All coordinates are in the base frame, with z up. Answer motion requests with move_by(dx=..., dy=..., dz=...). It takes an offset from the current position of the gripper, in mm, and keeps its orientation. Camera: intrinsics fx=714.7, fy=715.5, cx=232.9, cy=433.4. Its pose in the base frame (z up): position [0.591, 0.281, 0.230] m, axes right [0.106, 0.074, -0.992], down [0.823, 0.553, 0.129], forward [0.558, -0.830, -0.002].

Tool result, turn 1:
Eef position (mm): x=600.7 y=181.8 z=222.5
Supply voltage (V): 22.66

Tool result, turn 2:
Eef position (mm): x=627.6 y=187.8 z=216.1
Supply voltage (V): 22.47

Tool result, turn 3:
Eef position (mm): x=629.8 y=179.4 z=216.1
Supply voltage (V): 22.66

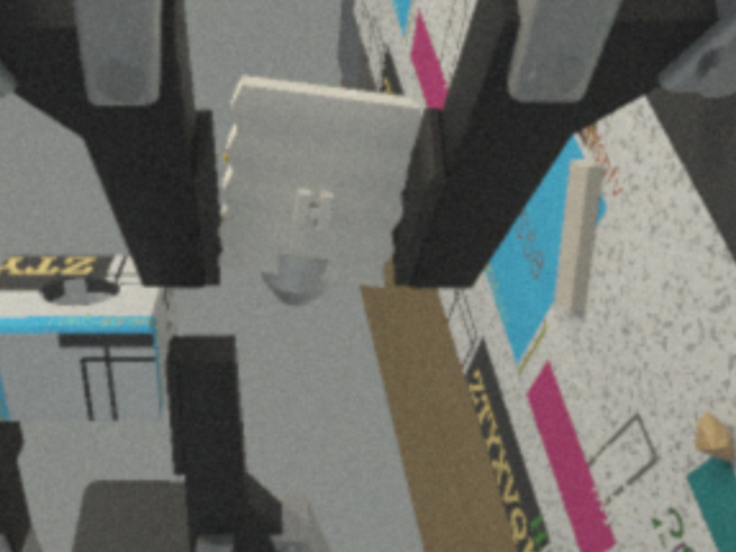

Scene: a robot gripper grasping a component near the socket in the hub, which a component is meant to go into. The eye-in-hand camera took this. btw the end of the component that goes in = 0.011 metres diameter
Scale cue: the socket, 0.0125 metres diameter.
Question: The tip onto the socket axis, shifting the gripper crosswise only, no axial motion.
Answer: move_by(dx=-3.1, dy=-8.9, dz=33.4)
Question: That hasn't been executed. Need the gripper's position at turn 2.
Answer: x=627.6 y=187.8 z=216.1
